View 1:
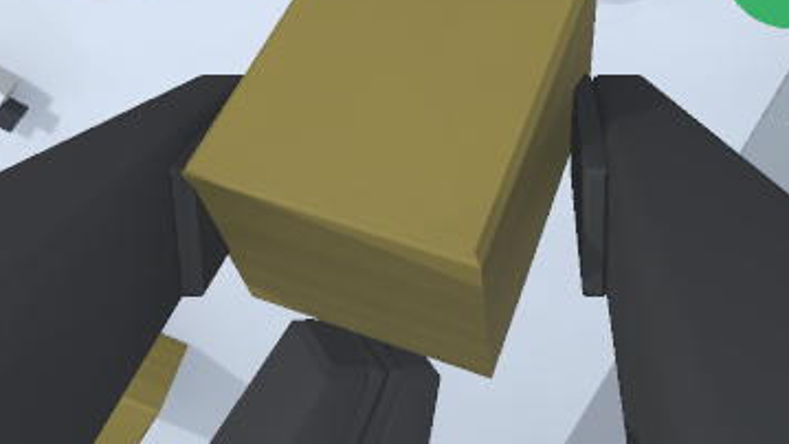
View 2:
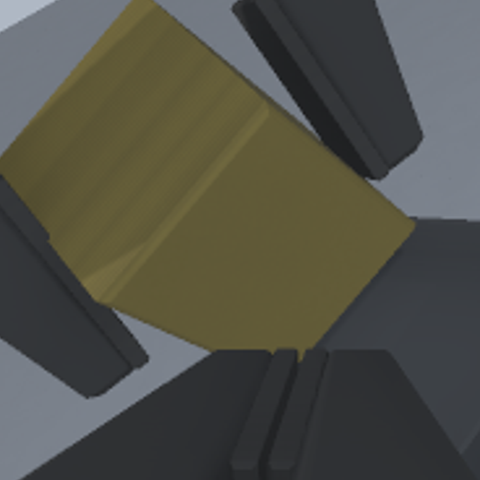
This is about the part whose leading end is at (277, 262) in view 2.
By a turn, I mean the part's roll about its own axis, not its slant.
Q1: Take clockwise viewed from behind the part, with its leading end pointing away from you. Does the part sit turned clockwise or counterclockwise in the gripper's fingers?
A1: clockwise

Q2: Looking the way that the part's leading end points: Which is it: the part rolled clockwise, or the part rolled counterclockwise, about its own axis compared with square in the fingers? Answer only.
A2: clockwise

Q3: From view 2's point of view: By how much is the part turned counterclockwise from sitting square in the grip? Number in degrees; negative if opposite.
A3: +18

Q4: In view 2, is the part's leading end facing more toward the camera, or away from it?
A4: toward
